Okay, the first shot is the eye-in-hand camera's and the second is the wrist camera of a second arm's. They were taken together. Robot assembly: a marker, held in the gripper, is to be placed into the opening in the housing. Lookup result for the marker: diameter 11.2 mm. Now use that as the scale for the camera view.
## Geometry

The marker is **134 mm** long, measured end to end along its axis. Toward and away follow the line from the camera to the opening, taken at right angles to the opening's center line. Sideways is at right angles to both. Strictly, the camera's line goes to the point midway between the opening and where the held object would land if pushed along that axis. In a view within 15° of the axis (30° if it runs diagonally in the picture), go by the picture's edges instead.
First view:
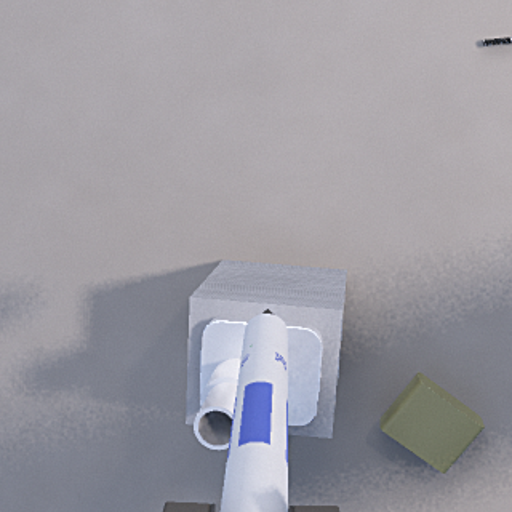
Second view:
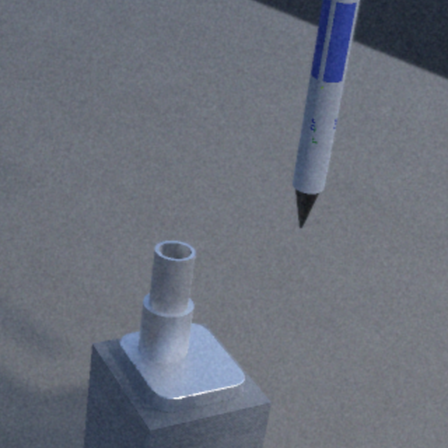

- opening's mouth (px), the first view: (216, 428)
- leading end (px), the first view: (267, 310)
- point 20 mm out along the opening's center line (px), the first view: (205, 454)
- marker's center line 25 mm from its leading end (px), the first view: (265, 344)
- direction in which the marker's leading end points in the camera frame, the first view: [-0.02, -0.32, 0.95]
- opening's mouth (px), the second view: (175, 250)
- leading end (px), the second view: (300, 227)
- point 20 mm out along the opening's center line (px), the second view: (181, 200)
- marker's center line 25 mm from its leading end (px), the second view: (311, 167)
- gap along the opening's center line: 11.9 mm
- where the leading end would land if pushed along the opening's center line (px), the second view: (295, 256)
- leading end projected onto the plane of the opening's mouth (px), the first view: (272, 300)
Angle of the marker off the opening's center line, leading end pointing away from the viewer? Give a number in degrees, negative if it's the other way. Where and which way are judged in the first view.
-3
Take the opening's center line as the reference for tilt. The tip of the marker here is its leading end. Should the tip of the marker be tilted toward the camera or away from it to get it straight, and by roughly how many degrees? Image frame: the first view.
Away from the camera, 3°
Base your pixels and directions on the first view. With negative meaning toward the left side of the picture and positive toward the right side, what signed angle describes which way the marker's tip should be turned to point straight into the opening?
+7°
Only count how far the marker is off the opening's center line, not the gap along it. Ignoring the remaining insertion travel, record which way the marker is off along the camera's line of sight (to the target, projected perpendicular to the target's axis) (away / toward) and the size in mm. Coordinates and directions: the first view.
Toward, 44.0 mm
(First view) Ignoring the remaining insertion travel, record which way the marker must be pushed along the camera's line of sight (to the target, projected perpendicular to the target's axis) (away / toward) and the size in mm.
Away, 44.0 mm
